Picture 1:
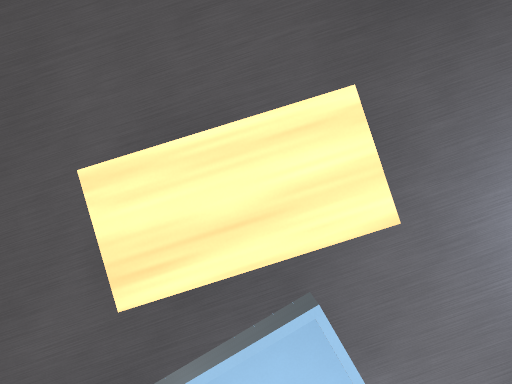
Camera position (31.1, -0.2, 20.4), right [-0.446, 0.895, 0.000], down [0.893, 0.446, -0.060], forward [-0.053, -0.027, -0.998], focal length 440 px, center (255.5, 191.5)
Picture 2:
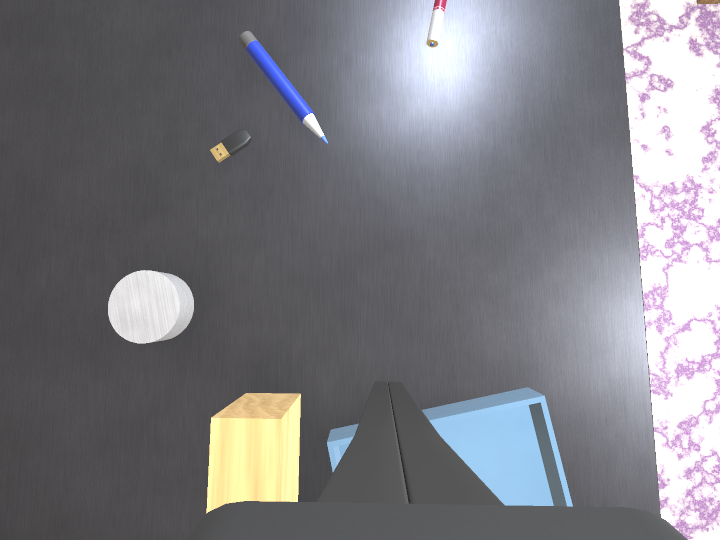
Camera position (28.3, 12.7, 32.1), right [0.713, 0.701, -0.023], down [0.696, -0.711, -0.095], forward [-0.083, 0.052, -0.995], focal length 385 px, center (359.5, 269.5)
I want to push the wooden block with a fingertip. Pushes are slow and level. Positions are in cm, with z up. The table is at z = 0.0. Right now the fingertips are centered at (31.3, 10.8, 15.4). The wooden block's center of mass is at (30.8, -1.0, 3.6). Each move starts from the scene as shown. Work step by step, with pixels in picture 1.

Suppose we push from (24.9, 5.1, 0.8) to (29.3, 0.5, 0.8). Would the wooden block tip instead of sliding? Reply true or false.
Center of mass: (242, 201)
Path: (423, 147) to (287, 189)
The push is 0.8 cm up, and the edge of the base is 4.4 cm past the center of mass.
Tipping takes table friction over about 5.5, and most tables have less.
Answer: false

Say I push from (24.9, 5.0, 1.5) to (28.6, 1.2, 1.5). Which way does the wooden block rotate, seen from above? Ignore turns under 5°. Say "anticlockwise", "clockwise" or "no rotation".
Center of mass: (242, 201)
Path: (427, 143) to (311, 179)
Looking along the push, its line passes 0.1 cm right of the center of mass.
That leaves almost no lever to turn it.
Answer: no rotation

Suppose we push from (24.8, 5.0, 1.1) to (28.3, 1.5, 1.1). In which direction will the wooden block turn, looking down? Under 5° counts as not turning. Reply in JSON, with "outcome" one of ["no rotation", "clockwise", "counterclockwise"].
Center of mass: (242, 201)
Path: (424, 142) to (317, 178)
The line of the push goes through the center of mass.
That leaves almost no lever to turn it.
Answer: {"outcome": "no rotation"}

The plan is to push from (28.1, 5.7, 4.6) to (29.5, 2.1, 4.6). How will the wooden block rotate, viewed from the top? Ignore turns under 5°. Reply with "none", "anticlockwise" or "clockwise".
Center of mass: (242, 201)
Path: (441, 215) to (331, 207)
The line of the push goes through the center of mass.
That leaves almost no lever to turn it.
Answer: none
